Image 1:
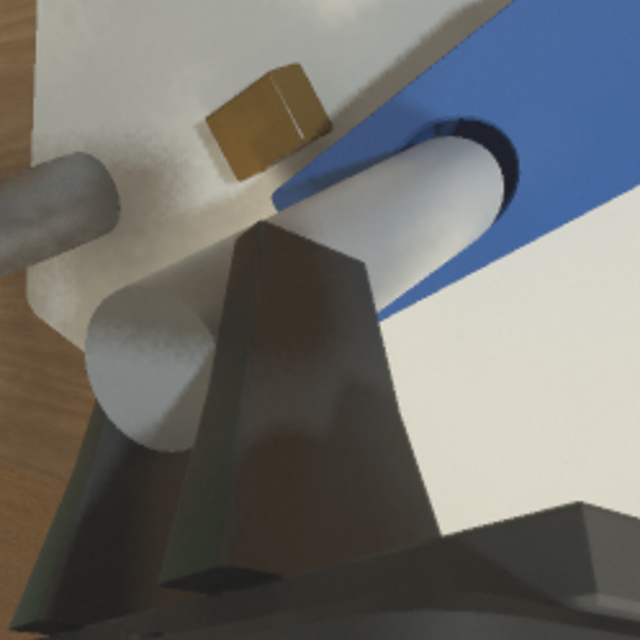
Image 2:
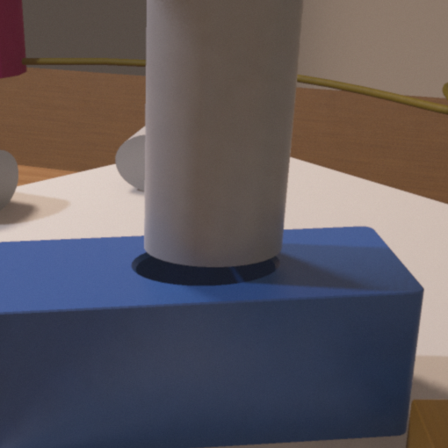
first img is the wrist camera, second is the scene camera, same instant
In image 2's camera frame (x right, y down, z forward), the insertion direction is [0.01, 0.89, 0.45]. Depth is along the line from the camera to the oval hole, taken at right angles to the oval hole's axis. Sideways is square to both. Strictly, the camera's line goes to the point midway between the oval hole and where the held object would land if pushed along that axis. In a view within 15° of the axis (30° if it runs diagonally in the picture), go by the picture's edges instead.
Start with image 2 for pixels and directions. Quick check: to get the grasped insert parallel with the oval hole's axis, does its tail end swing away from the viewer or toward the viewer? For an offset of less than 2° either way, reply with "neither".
neither

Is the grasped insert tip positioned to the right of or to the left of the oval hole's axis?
right

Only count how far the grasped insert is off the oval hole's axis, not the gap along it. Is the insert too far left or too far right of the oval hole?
right

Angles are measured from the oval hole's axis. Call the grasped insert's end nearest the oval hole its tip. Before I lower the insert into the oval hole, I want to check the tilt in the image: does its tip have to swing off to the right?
Yes

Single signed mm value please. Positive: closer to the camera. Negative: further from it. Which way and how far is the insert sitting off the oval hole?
-2

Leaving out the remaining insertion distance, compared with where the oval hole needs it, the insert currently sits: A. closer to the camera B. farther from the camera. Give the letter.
B

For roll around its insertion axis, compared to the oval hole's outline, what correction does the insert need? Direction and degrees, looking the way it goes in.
Clockwise 2°

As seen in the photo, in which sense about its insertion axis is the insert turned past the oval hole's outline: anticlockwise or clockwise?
anticlockwise

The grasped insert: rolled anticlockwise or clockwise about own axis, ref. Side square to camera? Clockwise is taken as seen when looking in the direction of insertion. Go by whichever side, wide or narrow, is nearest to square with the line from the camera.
anticlockwise
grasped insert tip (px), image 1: (437, 198)
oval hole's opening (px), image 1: (446, 181)
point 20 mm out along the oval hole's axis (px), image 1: (401, 211)
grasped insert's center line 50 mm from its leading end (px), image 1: (293, 285)
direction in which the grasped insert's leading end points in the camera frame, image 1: [0.63, -0.34, 0.70]
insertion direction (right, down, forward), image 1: [0.60, -0.35, 0.72]
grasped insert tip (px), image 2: (213, 245)
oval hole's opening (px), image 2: (205, 263)
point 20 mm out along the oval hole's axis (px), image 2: (206, 178)
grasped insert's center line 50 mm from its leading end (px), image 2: (224, 17)
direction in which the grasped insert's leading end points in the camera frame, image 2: [-0.02, 0.88, 0.48]
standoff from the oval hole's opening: 3 mm
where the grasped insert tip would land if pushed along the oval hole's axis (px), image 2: (212, 259)
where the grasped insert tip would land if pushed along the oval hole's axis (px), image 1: (444, 193)

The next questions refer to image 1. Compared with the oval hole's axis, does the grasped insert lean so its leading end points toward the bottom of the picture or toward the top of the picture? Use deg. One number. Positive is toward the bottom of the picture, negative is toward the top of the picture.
2

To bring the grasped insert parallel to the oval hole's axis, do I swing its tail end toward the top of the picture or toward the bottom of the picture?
down
